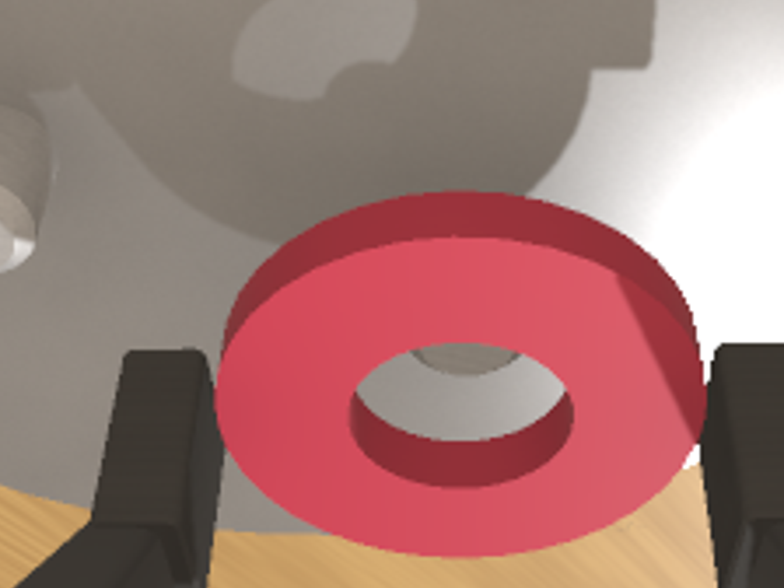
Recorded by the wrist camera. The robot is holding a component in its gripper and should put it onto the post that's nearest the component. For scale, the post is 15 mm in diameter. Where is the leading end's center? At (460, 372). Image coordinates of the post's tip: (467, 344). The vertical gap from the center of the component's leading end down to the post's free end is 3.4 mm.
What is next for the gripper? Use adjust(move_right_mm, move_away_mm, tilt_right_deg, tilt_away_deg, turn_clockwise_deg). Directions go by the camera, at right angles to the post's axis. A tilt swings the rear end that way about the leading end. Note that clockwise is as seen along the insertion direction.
adjust(0.8, -0.9, 0, 0, 0)
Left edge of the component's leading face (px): (224, 375)
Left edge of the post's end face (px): (419, 345)
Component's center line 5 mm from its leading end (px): (460, 405)
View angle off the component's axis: 48.2°
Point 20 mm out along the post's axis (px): (470, 484)
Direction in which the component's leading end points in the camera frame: [0.07, -0.77, 0.64]
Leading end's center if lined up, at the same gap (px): (468, 366)
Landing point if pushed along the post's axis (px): (460, 350)
